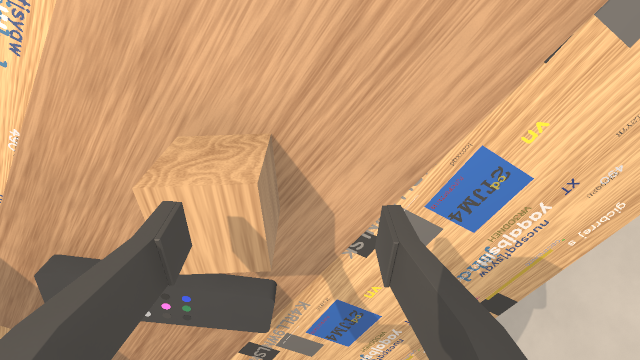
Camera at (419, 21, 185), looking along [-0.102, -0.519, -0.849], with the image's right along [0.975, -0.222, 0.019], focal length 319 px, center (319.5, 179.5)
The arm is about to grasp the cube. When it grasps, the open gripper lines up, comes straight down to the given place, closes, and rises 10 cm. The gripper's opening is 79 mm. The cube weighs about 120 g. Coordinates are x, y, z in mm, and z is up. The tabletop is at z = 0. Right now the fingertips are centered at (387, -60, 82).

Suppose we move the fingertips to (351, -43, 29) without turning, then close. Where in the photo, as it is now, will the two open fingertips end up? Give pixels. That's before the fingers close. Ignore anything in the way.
(144, 148) and (291, 152)

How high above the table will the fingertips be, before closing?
29 mm

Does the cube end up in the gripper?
Yes.

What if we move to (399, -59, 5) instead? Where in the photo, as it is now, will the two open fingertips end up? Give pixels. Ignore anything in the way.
(246, 139) and (374, 142)

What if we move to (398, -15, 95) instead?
(139, 135) and (399, 141)

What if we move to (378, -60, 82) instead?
(166, 228) and (355, 231)
